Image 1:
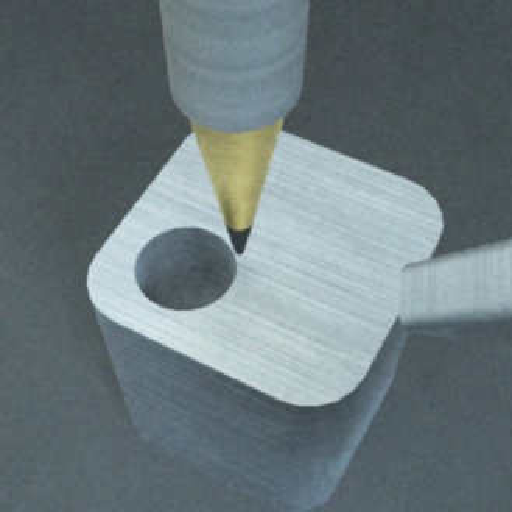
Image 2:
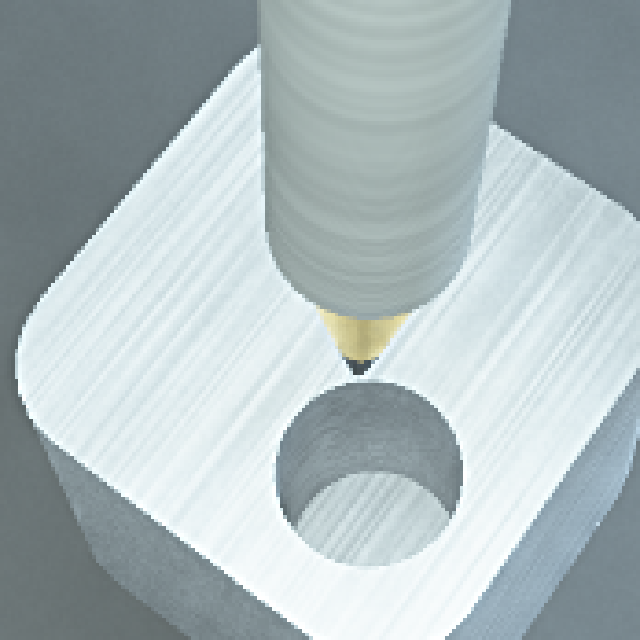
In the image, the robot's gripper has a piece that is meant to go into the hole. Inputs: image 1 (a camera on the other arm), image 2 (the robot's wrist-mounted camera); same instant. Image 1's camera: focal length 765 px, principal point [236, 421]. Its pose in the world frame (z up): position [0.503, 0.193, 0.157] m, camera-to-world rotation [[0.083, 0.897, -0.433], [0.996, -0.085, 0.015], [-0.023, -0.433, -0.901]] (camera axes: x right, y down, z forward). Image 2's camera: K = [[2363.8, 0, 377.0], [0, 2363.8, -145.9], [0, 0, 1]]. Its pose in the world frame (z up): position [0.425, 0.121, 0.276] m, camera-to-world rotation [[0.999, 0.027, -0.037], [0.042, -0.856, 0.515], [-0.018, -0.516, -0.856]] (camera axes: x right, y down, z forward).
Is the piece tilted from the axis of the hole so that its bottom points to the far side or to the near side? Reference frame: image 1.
Far side
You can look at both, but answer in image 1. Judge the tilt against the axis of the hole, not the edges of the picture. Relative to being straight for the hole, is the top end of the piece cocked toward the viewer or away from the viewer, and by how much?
Toward the viewer, 3°
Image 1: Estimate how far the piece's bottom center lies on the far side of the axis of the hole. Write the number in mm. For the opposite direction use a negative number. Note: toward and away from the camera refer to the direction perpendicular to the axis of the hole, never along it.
1.4
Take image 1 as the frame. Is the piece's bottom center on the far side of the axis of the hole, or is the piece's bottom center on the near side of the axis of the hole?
Far side
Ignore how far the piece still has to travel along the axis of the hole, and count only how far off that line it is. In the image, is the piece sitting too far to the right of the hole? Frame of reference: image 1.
Yes
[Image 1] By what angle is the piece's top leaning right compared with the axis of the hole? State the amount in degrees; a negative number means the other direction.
0
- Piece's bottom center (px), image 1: [239, 251]
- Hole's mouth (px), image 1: [185, 267]
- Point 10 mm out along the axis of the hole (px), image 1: [180, 231]
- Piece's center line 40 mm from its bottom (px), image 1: [235, 71]
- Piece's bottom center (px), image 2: [358, 367]
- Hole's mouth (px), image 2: [368, 472]
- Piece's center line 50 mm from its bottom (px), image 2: [372, 165]
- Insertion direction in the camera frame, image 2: [0.02, 0.52, 0.86]
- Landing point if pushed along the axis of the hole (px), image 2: [359, 373]
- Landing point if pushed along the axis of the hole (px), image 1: [239, 257]
